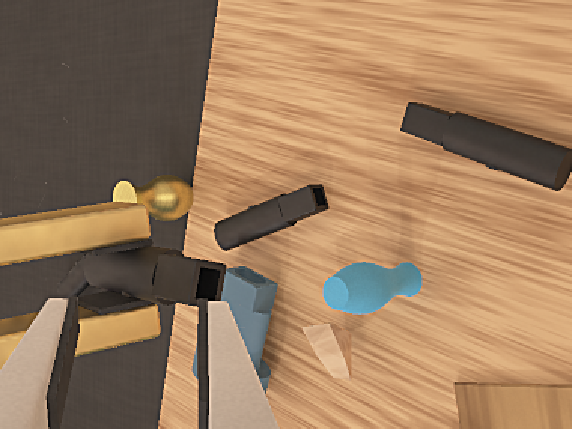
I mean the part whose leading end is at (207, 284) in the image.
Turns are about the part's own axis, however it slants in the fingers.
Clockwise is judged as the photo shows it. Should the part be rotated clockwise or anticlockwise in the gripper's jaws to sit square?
anticlockwise
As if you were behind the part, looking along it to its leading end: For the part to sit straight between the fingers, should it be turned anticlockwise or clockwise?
clockwise
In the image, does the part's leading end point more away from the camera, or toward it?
toward
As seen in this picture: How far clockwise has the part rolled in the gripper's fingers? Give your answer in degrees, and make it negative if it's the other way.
20
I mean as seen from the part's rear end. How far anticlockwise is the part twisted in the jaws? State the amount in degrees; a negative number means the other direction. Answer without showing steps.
20
